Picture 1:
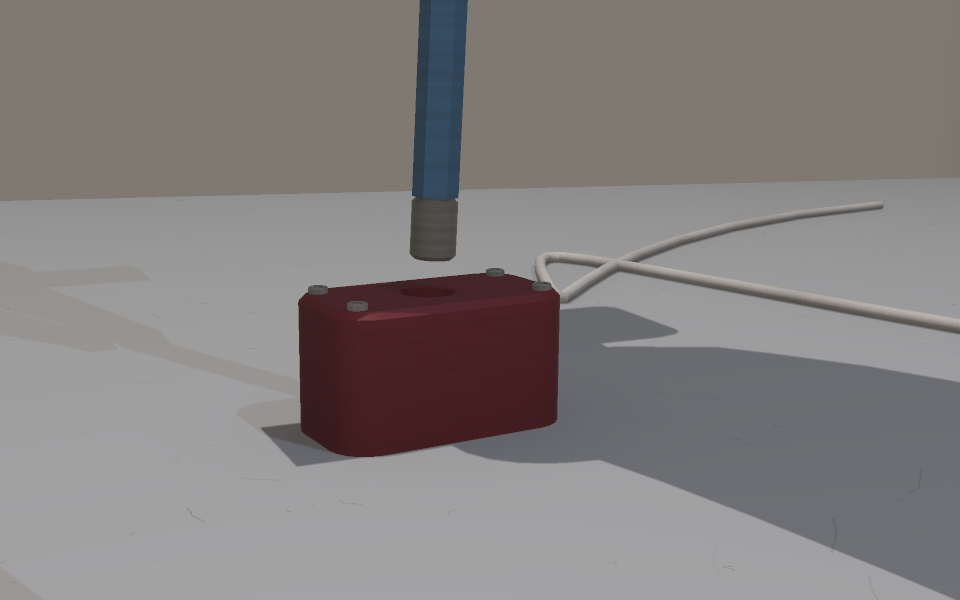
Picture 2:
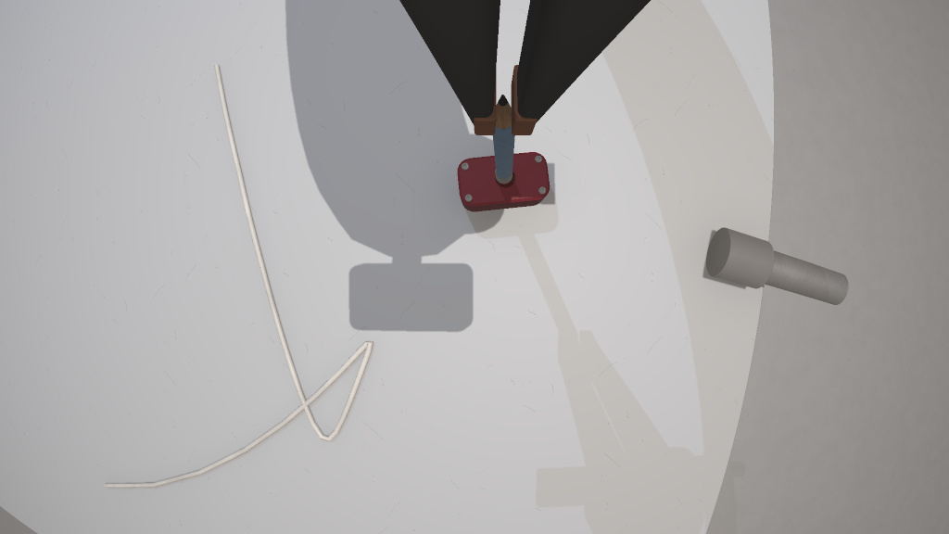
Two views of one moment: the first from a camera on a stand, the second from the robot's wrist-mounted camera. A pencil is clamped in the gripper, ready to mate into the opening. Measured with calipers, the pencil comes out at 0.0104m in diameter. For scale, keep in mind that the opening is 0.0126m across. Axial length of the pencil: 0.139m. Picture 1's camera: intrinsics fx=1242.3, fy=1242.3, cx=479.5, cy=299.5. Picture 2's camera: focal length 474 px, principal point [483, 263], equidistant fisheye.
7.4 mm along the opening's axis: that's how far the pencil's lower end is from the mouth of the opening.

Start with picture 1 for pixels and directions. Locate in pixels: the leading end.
[432, 258]

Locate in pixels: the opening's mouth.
[427, 291]

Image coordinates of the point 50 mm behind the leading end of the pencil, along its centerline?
[442, 31]

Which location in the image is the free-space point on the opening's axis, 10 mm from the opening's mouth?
[427, 247]

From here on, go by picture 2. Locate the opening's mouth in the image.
[505, 177]

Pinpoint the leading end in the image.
[503, 175]

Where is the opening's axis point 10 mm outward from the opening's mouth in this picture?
[506, 174]

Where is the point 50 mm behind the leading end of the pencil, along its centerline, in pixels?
[503, 157]

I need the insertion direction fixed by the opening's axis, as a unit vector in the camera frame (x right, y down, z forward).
[0.00, 0.01, 1.00]

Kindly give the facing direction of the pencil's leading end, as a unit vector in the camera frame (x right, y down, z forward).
[0.04, 0.01, 1.00]

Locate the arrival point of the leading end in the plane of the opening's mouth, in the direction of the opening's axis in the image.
[503, 178]

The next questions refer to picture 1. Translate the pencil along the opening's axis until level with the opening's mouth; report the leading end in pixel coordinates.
[432, 290]

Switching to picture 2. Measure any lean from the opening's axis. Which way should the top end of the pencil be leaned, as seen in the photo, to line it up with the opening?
Right

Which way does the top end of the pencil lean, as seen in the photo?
Left

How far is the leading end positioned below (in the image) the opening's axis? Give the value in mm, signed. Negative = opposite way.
+0.3
